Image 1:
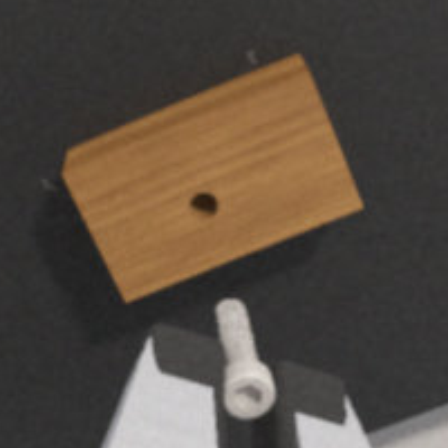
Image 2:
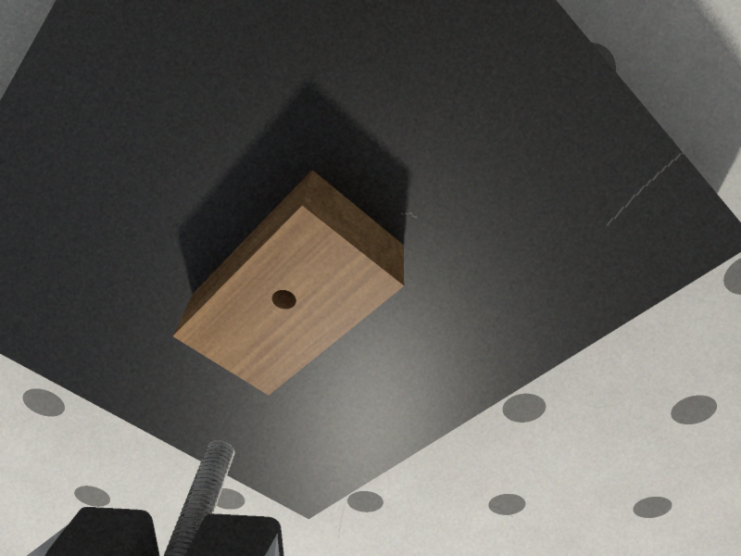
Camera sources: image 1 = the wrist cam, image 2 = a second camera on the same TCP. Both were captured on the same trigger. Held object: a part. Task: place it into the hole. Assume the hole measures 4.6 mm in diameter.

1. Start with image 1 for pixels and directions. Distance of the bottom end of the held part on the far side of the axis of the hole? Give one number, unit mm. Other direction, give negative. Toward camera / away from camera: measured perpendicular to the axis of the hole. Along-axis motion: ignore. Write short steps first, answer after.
Image 1: tip at [230, 312], hole at [203, 205]
Image 2: tip at [221, 449], hole at [284, 299]
Let g be the gap along the axis, d the offset away from image 1's camera, and s the offset to the right in image 1
s ≈ 2.0 mm
In image 1 it looks 14.1 mm out along the axis: 0.33 g + 0.94 d - 0.02 s = 14.1
In image 2 it looks 22.3 mm out along the axis: 0.64 g - 0.53 d + 0.56 s = 22.3
Solving: g = 35.3 mm, d = 2.7 mm
Answer: 2.7
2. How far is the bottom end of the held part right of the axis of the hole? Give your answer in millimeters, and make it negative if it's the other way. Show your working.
Tip at [230, 312], hole at [203, 205]
Gap along the axis ≈ 35.3 mm
Pushed straight in, it lands at [218, 219]
Its miss has a component of 12.6 px right
Scale that way ≈ 6.35 px/mm
Offset = 12.6 / 6.35 = 2.0 mm
Answer: 2.0
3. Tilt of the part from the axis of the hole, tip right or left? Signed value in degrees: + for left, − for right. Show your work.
Tip at [230, 312]
20 mm back along its center line: [247, 392]
If it were straight, that would be at [239, 385]
The difference has a component of 6.6 px right
At about 8.75 px/mm, that's 6.6 / 8.75 = 0.8 mm
Its rear end leans asin(0.8 / 20) = 2° that way, so its tip points left
Answer: 2
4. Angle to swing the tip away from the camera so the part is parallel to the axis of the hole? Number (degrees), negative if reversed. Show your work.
If it were straight, the part would be seen about 25° from end-on
It's seen about 28° from end-on
Its rear end leans 28 - 25 = 3° away from the camera, so its tip points toward the camera
Answer: 3
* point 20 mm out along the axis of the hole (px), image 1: [208, 252]
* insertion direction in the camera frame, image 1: [0.00, -0.50, 0.87]
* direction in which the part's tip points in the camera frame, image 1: [-0.04, -0.53, 0.85]
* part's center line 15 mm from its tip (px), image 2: [183, 550]
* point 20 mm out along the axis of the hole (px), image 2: [264, 376]
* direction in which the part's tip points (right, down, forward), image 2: [0.10, -0.57, 0.82]
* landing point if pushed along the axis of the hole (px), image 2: [267, 294]
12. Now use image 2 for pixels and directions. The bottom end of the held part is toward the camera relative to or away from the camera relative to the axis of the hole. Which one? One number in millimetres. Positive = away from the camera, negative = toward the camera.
-0.3
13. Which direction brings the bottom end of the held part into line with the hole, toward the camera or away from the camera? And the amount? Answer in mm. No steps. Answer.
away, 0.3 mm
